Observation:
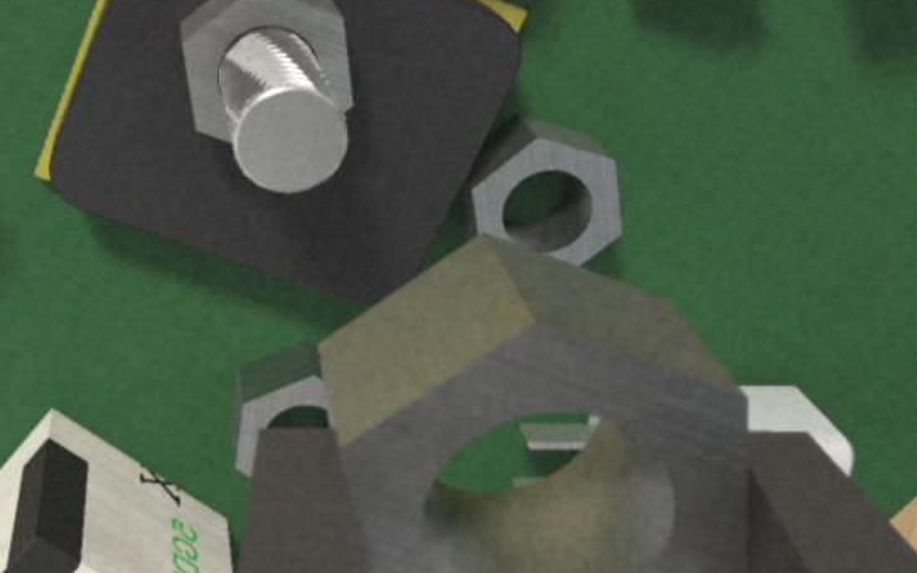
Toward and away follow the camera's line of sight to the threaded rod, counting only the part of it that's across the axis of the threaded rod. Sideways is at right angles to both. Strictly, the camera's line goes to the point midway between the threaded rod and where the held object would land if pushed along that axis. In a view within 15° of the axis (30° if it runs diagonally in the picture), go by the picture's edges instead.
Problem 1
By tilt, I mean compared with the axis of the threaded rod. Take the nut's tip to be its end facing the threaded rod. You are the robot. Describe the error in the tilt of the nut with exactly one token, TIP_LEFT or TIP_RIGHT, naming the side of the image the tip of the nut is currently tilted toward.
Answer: TIP_RIGHT
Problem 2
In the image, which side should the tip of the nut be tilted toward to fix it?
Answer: Left
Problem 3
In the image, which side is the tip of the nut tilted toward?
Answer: Right
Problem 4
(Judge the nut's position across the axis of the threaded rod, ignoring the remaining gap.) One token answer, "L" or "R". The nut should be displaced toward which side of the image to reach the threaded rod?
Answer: L
